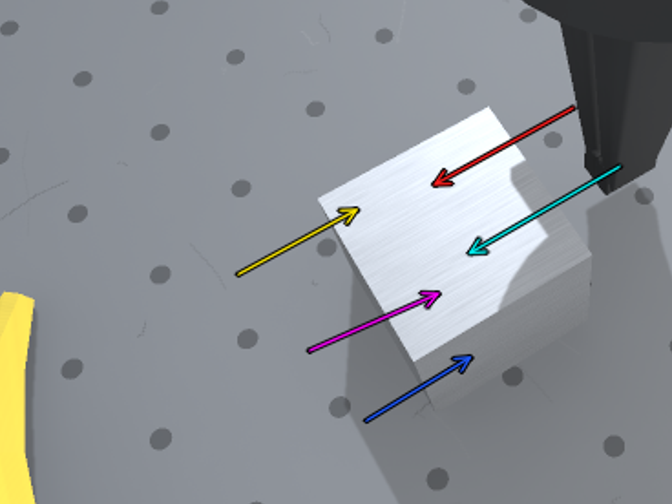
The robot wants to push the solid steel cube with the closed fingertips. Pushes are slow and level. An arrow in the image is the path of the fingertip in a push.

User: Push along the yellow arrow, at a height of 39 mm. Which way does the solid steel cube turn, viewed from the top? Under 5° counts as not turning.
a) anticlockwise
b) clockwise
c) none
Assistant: b
